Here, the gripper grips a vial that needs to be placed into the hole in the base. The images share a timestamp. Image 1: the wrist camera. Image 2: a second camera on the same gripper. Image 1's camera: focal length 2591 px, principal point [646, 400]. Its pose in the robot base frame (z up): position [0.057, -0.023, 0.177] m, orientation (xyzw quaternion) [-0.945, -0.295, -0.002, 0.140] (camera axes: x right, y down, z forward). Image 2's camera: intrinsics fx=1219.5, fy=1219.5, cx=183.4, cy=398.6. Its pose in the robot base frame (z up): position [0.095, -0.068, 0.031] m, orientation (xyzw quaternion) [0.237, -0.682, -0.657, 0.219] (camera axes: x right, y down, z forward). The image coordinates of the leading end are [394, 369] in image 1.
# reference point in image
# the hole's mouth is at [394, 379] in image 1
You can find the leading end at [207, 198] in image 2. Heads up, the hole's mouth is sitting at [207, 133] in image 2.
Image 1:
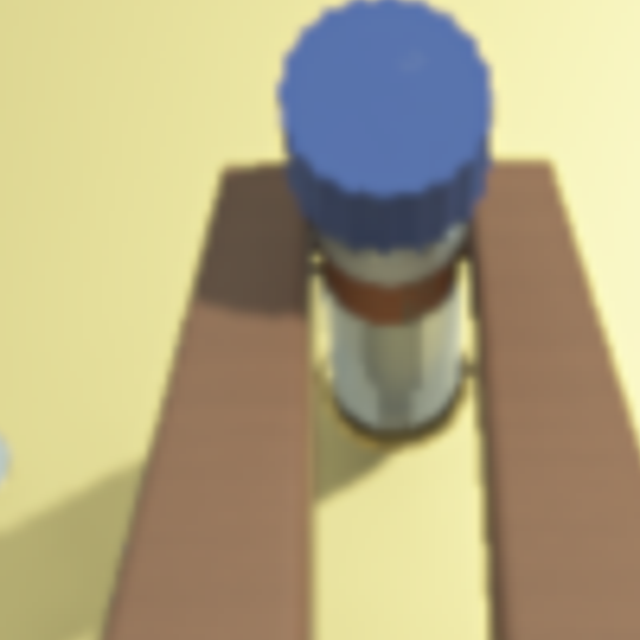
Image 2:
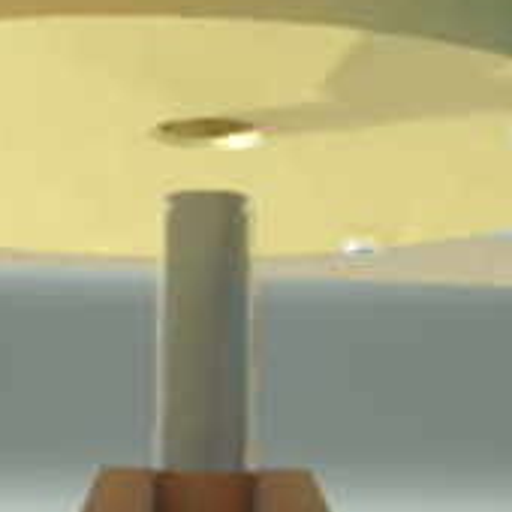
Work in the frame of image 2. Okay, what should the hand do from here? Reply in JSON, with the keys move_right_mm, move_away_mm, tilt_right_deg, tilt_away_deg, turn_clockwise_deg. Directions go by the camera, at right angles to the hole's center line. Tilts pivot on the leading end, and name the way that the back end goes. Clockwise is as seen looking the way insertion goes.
{"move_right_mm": -0.1, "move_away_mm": 1.0, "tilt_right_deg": 0, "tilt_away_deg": 0, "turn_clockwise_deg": 0}
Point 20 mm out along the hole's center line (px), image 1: [392, 291]
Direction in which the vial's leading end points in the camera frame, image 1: [-0.09, 0.26, 0.96]
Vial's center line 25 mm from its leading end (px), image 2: [204, 481]
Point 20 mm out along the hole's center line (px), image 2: [205, 356]
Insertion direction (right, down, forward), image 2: [0.01, -1.00, 0.04]
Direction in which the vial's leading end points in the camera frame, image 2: [0.01, -1.00, 0.04]
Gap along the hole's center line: 0.60 cm
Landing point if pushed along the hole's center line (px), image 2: [208, 131]
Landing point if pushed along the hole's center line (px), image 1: [395, 393]
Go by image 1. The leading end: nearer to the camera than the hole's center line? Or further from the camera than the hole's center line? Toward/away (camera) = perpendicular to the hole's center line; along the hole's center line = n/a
Nearer
